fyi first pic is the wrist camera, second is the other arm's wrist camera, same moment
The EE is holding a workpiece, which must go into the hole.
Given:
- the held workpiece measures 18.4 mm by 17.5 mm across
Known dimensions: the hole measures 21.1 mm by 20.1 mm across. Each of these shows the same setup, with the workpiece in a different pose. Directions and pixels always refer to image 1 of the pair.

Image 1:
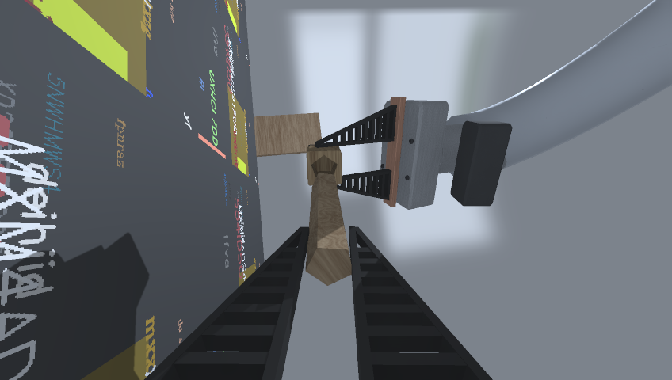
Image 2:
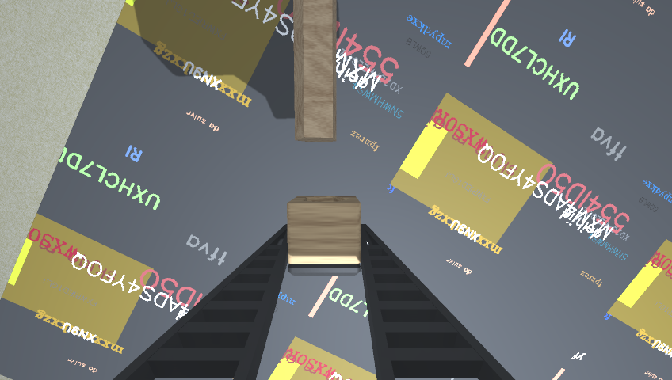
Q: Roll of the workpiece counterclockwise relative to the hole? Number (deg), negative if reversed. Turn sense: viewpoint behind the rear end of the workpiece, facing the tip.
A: 28
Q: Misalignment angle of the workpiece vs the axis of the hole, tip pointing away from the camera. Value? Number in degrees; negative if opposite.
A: 0
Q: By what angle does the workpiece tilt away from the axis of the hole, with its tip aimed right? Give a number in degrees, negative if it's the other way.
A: 0
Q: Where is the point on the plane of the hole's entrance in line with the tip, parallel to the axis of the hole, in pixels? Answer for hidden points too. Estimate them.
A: (324, 173)
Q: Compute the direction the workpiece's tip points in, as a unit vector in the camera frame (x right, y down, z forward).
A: [-0.06, -0.37, 0.93]

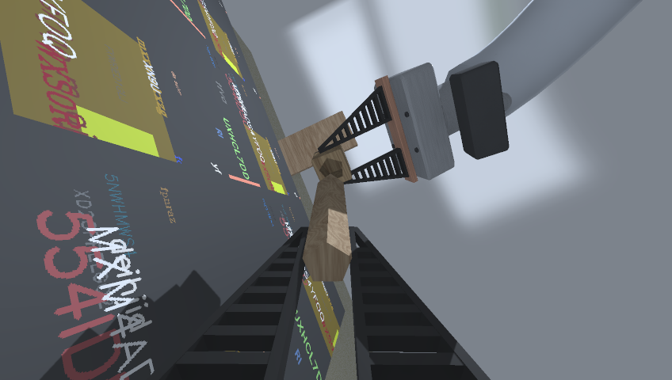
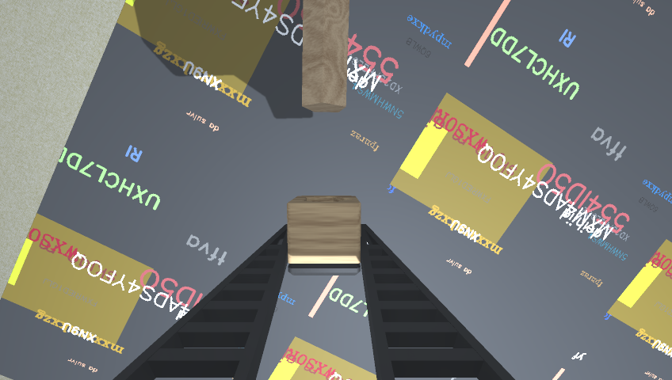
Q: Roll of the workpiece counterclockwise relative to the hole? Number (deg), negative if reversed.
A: -21
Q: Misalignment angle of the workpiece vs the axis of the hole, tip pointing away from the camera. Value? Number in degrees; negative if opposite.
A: 2
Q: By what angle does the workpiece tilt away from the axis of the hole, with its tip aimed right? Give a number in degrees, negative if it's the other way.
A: -1
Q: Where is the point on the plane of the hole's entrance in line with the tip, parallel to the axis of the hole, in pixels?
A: (332, 170)
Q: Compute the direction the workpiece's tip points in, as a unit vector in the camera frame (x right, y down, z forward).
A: [-0.01, -0.35, 0.94]

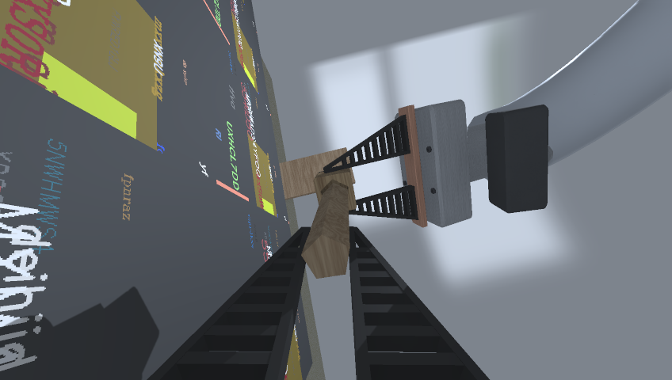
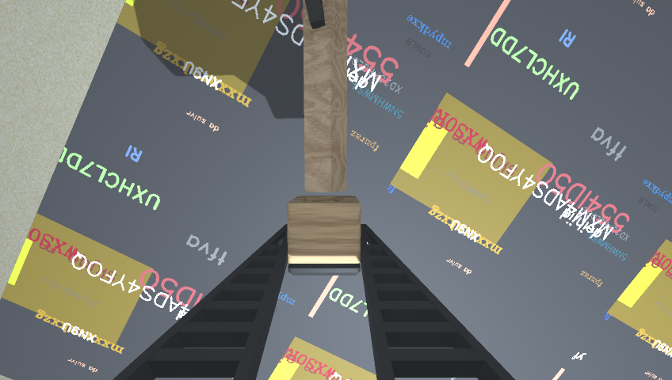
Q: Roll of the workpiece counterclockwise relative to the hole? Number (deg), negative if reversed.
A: 0
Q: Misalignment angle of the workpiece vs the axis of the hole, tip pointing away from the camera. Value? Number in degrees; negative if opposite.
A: 0
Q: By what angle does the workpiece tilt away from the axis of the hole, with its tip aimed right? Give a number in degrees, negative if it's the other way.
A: 0
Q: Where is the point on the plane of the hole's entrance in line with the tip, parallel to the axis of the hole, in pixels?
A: (336, 194)
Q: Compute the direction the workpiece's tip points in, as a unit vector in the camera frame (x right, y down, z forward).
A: [0.04, -0.24, 0.97]

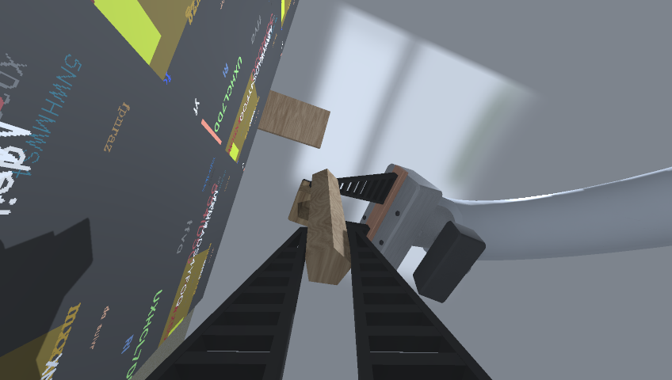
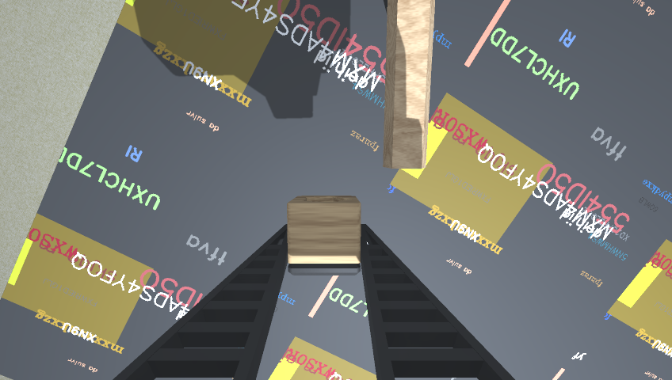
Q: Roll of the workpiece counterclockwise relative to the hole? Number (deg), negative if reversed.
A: 8
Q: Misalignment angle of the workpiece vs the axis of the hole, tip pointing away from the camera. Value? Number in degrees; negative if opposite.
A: -1
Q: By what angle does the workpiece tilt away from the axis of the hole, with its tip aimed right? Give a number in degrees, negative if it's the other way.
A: -4
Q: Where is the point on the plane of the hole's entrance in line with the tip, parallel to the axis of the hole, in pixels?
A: (325, 174)
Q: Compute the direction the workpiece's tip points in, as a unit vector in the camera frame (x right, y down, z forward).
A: [-0.06, -0.41, 0.91]
